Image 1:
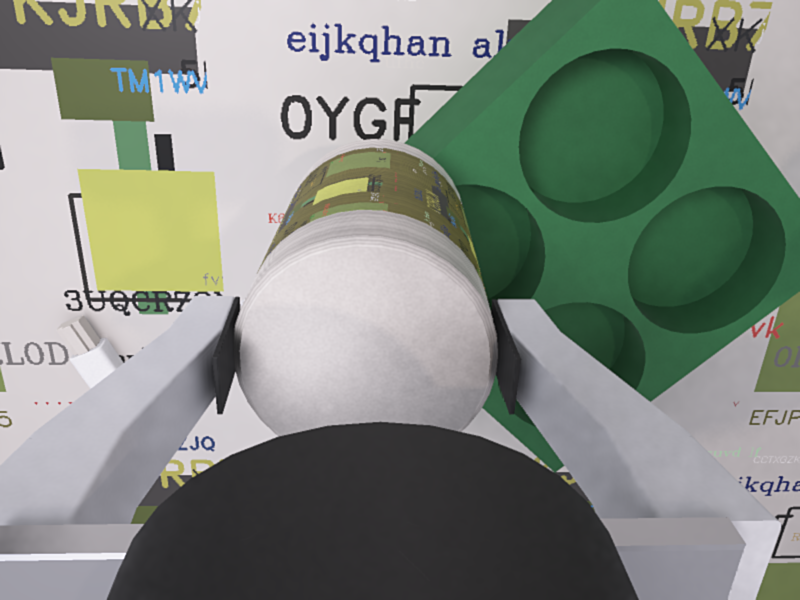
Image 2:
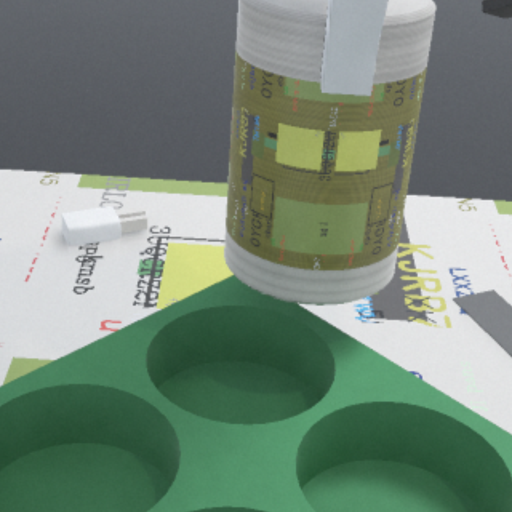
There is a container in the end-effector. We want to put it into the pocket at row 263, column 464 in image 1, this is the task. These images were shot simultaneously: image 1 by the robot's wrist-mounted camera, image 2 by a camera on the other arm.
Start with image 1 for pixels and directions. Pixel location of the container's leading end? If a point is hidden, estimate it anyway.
[377, 224]

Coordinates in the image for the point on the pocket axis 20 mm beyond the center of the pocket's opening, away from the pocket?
[472, 284]

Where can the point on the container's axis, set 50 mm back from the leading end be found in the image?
[372, 282]

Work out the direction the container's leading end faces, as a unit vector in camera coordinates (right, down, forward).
[-0.01, -0.43, 0.90]

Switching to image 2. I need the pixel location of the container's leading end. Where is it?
[308, 263]

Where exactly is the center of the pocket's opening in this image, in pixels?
[240, 360]

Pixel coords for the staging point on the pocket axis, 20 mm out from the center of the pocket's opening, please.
[244, 310]

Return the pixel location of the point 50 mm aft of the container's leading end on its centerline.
[322, 129]

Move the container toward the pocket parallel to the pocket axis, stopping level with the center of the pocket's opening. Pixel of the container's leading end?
[303, 304]

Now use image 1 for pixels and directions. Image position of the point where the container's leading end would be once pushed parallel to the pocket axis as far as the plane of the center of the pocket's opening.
[376, 208]

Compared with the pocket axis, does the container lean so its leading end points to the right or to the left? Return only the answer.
Right

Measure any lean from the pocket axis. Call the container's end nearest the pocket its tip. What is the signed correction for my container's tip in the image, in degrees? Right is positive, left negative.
-2.9°

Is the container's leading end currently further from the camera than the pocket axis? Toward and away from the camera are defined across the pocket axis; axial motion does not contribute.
No

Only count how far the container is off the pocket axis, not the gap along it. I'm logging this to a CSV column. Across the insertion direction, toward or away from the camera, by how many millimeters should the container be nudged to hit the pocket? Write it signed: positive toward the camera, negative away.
-29.9

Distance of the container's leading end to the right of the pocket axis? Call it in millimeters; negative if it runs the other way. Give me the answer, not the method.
-27.7

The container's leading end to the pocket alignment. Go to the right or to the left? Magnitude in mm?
Right, 27.7 mm

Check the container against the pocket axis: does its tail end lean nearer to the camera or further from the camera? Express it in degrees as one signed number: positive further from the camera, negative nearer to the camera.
-0.9

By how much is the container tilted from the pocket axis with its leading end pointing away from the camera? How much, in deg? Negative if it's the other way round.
0.9

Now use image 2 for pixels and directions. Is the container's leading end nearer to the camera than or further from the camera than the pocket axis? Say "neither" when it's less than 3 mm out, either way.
Further

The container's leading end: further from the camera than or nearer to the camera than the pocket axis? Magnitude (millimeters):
Further, 35.5 mm
